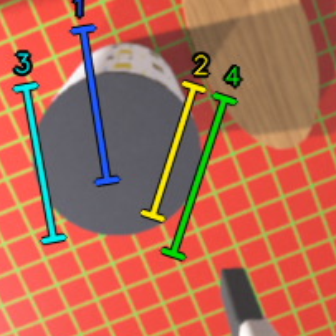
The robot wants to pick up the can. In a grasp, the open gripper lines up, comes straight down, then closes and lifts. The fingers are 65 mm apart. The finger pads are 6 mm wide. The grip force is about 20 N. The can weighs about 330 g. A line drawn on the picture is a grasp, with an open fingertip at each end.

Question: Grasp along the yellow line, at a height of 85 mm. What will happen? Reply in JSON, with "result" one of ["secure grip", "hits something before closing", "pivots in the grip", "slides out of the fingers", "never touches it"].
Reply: {"result": "slides out of the fingers"}
